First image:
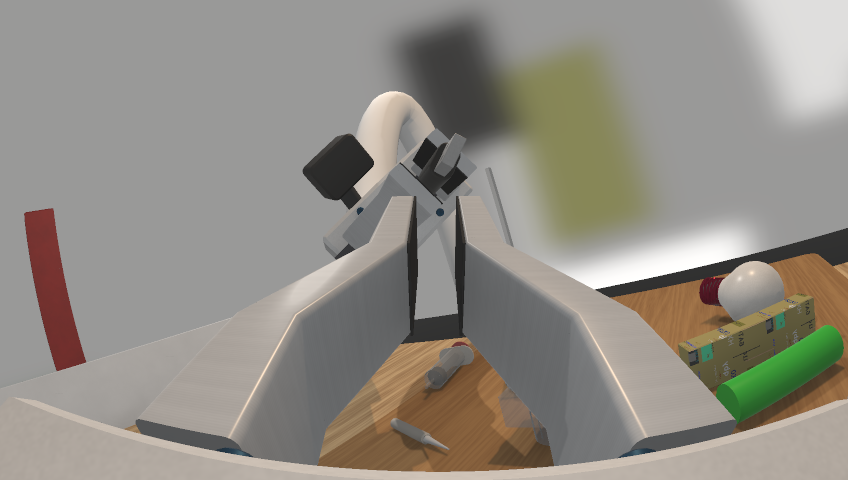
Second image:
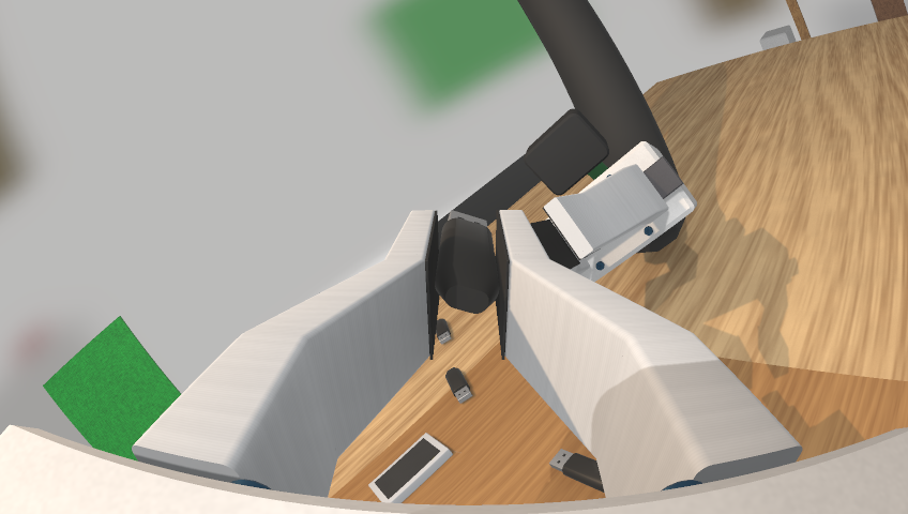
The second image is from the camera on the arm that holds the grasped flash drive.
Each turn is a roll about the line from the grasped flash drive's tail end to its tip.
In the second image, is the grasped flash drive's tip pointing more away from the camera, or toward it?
Away
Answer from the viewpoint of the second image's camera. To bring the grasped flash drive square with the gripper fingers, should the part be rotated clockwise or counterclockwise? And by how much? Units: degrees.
18° counterclockwise
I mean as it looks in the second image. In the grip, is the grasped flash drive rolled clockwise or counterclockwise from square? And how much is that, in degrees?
18° clockwise
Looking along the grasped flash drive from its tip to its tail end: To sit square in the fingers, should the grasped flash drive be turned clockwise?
Yes
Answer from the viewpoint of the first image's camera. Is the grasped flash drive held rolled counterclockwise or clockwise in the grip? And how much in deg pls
18° counterclockwise
